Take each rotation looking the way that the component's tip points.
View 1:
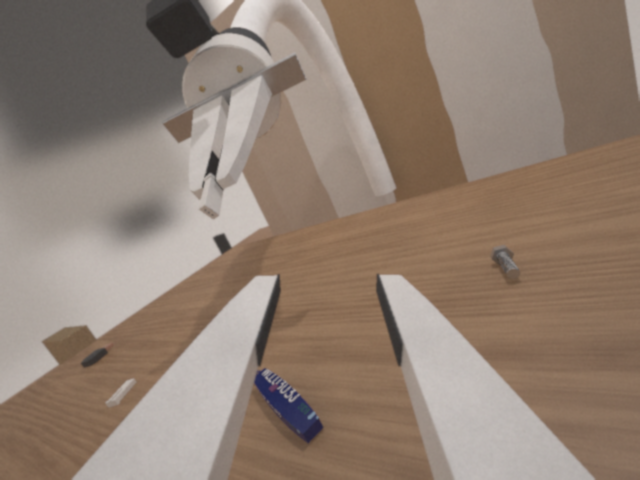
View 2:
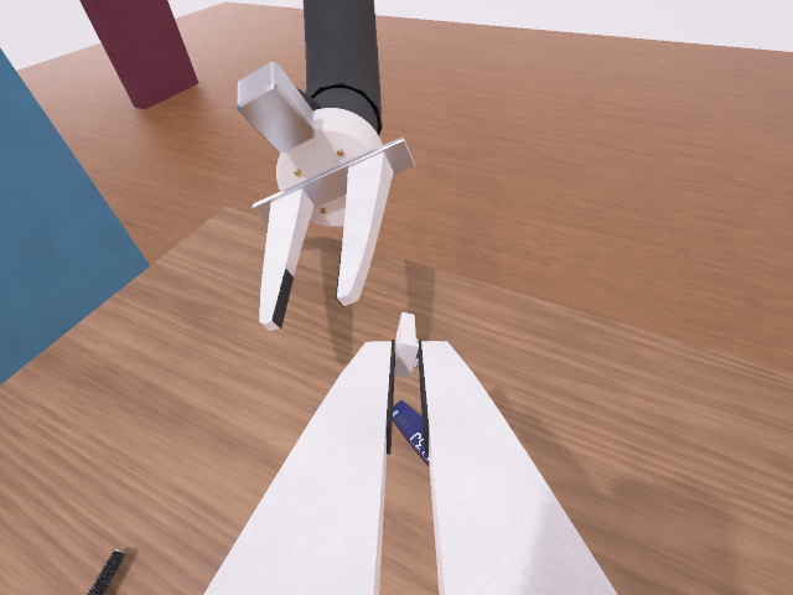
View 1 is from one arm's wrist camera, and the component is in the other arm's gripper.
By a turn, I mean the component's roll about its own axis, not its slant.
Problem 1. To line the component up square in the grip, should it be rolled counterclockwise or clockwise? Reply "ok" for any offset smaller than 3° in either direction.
Counterclockwise
